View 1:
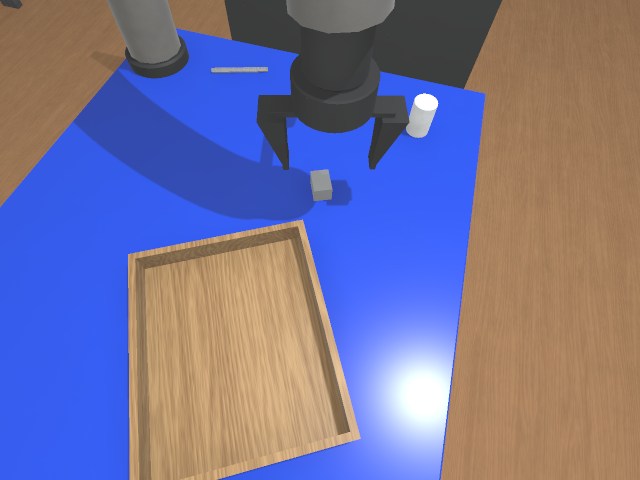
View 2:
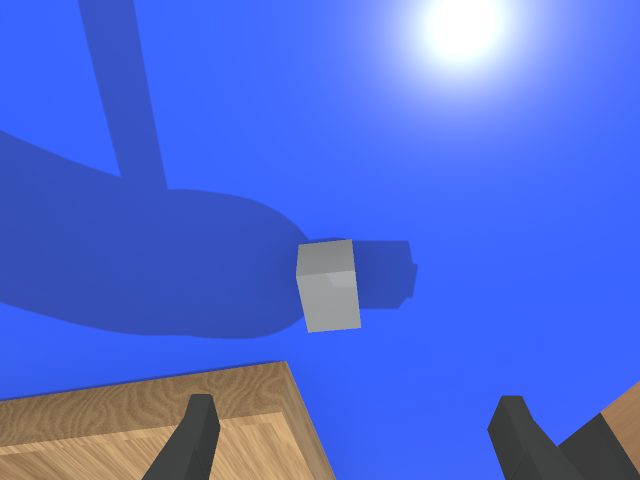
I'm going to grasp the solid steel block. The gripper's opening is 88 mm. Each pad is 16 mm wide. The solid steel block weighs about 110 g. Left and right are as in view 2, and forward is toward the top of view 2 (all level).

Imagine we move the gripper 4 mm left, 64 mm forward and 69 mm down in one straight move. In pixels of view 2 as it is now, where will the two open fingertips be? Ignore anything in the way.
(223, 140) and (458, 140)

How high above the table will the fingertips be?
-8 mm

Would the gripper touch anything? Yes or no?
Yes
